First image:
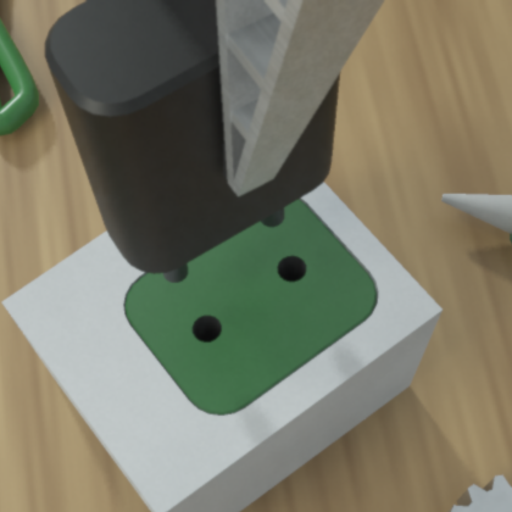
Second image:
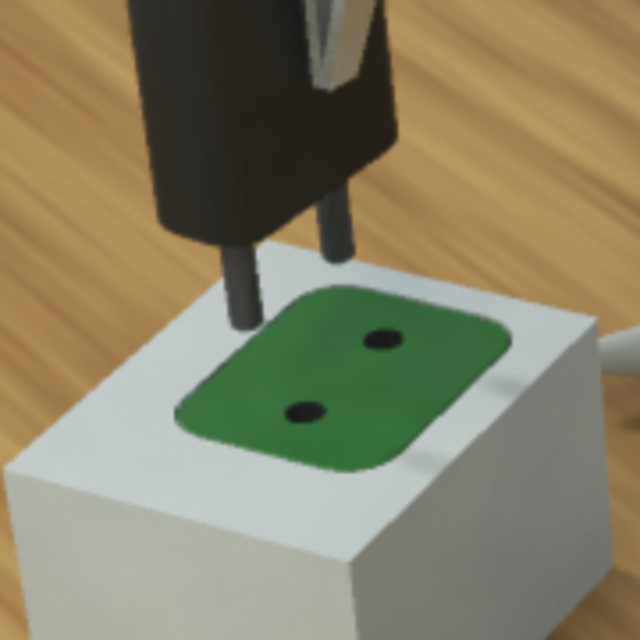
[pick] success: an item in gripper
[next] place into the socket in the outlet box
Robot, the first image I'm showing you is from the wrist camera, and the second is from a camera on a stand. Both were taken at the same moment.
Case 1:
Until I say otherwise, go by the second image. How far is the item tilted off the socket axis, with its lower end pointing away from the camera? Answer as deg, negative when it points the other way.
-1
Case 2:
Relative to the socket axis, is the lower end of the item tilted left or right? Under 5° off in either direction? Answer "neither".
neither
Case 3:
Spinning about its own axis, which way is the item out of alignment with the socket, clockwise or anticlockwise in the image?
It's out clockwise.
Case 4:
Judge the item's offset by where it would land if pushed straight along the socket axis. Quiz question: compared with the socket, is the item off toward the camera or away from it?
Away from it
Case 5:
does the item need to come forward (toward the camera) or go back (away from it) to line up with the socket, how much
forward, 3.2 mm
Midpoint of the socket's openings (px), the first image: (249, 298)
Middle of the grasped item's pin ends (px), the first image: (224, 245)
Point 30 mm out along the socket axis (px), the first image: (244, 206)
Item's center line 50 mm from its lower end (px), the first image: (197, 13)
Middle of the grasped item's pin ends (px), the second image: (293, 291)
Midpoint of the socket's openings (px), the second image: (344, 375)
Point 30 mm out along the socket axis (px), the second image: (322, 162)
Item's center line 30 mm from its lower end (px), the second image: (266, 71)
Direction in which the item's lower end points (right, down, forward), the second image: [0.07, 0.77, 0.63]
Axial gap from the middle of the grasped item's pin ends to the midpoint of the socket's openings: 10.9 mm
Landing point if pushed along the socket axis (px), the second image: (302, 366)
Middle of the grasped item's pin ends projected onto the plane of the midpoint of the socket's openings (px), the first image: (227, 275)
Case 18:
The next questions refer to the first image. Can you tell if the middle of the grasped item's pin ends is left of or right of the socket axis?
Left
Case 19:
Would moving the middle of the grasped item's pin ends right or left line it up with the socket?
Right
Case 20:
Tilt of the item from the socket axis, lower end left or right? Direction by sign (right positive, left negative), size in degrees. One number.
0
